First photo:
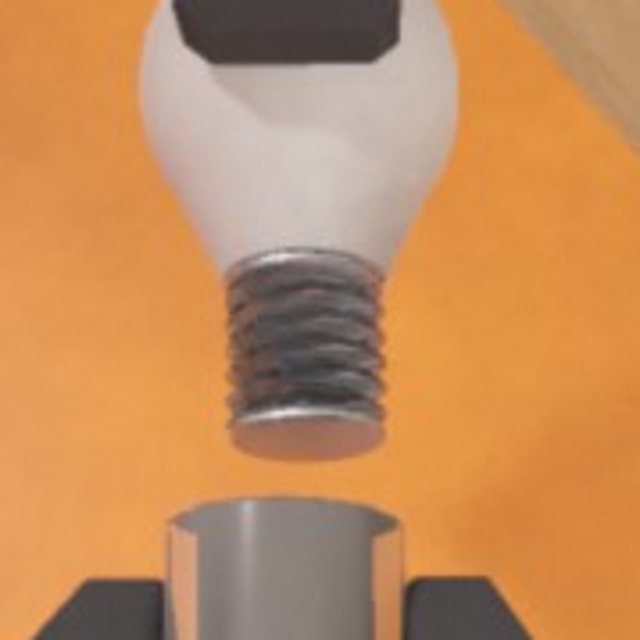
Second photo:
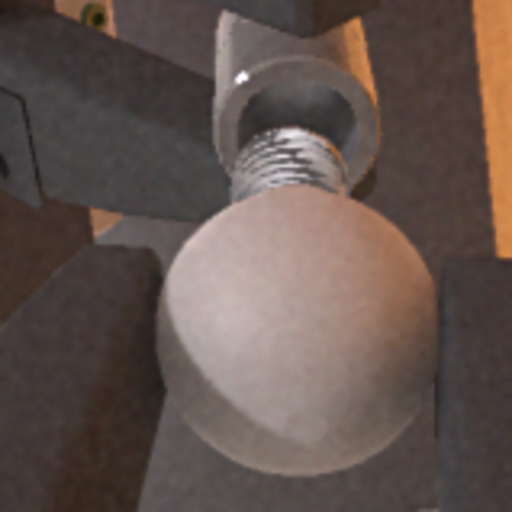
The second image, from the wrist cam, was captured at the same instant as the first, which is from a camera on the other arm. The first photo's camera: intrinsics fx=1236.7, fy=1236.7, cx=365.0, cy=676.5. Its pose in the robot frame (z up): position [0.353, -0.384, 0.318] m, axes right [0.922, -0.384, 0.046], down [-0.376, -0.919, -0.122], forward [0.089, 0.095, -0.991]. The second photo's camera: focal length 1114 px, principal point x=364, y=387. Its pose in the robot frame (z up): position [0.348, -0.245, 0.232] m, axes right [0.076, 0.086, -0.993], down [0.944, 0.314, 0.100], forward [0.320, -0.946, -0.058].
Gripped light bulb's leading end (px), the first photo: x=307, y=442
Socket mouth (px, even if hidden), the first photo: x=286, y=523
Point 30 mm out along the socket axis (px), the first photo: x=286, y=130
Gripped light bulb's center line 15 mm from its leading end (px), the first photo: x=303, y=243
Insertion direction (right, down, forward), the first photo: [0.00, 1.00, -0.10]
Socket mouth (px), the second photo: x=297, y=136
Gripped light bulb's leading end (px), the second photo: x=289, y=178
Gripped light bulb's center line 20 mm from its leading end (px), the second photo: x=296, y=290
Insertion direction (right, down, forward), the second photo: [-0.08, -0.65, 0.75]
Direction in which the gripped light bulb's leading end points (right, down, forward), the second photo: [-0.08, -0.63, 0.77]
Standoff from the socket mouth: 5.7 mm
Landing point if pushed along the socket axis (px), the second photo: x=287, y=150
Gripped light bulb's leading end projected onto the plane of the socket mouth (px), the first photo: x=307, y=519
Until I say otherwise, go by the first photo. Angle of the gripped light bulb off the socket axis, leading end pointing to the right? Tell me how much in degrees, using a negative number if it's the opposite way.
+1
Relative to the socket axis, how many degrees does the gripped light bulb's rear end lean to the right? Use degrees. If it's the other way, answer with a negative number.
-1
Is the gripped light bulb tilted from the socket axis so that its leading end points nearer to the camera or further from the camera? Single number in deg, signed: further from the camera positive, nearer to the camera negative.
0
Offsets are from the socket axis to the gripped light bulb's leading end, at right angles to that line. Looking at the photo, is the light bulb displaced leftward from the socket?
No
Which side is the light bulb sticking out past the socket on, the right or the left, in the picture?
right
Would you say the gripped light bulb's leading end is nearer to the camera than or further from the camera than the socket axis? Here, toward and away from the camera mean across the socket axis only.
Nearer
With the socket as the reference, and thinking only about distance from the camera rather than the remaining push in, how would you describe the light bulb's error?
Closer to the camera than the target
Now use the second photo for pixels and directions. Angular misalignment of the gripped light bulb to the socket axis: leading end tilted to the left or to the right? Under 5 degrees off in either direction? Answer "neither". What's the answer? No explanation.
neither
